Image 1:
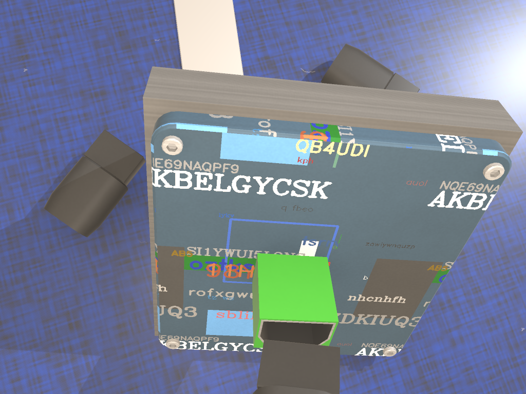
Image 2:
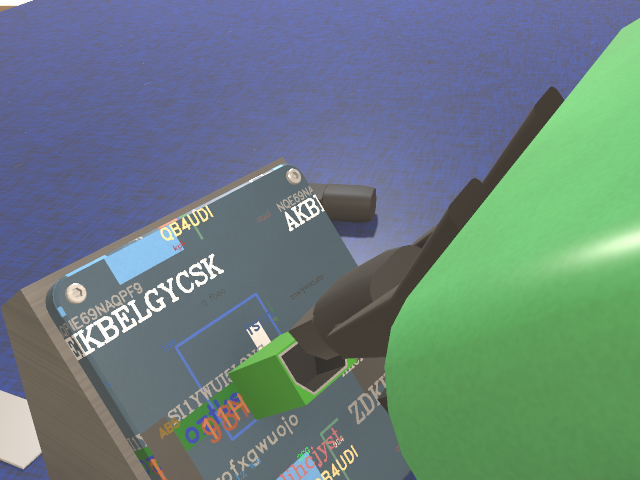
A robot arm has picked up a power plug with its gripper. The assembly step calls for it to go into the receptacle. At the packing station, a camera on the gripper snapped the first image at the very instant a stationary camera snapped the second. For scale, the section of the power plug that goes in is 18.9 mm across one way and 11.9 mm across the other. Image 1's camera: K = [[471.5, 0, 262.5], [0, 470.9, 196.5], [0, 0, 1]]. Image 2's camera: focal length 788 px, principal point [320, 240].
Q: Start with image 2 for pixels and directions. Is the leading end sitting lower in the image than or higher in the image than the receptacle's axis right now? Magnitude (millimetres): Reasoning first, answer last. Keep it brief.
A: Leading end at [327, 325], receptacle at [317, 358]
Gap along the axis ≈ 10.8 mm
Pushed straight in, it lands at [302, 335]
Its miss has a component of 26.9 px up in the image
Scale that way ≈ 3.86 px/mm
Offset = 26.9 / 3.86 = 7.0 mm
Final answer: higher, 7.0 mm
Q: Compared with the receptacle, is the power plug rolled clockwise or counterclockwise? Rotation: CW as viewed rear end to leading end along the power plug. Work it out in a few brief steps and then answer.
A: Across its leading end, its midline runs from [311, 307] to [342, 342]
Matched to the receptacle, that would run from [314, 305] to [340, 344]
So it's rolled about 9° counterclockwise
Final answer: counterclockwise
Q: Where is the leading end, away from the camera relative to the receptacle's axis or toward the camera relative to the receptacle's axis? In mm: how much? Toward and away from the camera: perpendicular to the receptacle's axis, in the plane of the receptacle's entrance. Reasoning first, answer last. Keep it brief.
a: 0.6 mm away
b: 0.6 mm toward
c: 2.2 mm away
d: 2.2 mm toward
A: Image 2: leading end at [327, 325], receptacle at [317, 358]
Image 1: leading end at [301, 356], receptacle at [294, 335]
Let g be the gap along the axis, d the offset away from image 2's camera, and s the offset downward in image 2
s ≈ -7.0 mm
In image 2 it looks 5.0 mm out along the axis: 0.63 g + 0.78 d + 0.02 s = 5.0
In image 1 it looks 1.1 mm across the axis (right is positive): 0.9 d - 0.44 s = 1.1
Solving: g = 10.9 mm, d = -2.2 mm
Final answer: d
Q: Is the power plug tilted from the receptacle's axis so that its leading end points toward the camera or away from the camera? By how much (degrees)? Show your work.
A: If it were straight, the power plug would be seen about 41° from end-on
It's seen about 30° from end-on
Its rear end leans 41 - 30 = 11° toward the camera, so its leading end points away from the camera
Final answer: away, 11°
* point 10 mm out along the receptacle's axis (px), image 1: [297, 367]
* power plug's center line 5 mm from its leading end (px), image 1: [299, 374]
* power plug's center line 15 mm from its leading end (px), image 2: [355, 311]
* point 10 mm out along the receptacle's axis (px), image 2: [341, 349]
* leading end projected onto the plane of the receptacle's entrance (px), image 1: [297, 320]
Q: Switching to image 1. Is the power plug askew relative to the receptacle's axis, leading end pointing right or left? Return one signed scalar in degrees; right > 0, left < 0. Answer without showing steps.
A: 9
